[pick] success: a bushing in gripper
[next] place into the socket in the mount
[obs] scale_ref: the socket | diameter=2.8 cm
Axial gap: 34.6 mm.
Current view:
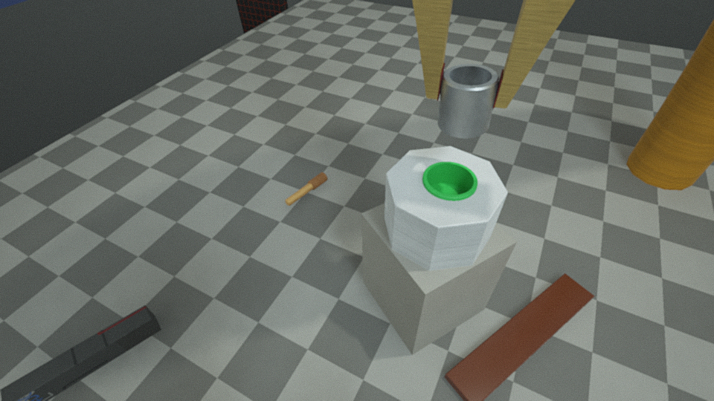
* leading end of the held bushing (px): (463, 123)
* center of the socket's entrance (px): (450, 178)
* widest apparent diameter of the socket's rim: 47 px
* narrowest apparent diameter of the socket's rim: 31 px
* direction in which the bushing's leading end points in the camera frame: [0.08, 0.70, 0.71]
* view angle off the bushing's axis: 57 degrees
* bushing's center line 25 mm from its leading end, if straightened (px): (472, 81)
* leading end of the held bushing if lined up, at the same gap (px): (460, 131)
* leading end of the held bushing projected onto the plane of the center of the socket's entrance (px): (452, 171)
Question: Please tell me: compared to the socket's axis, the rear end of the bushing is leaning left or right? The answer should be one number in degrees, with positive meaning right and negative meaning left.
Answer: -3
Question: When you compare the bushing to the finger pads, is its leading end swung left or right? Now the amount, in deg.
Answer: right, 3 degrees
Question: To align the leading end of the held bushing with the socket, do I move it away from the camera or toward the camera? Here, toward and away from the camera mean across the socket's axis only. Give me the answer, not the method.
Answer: toward
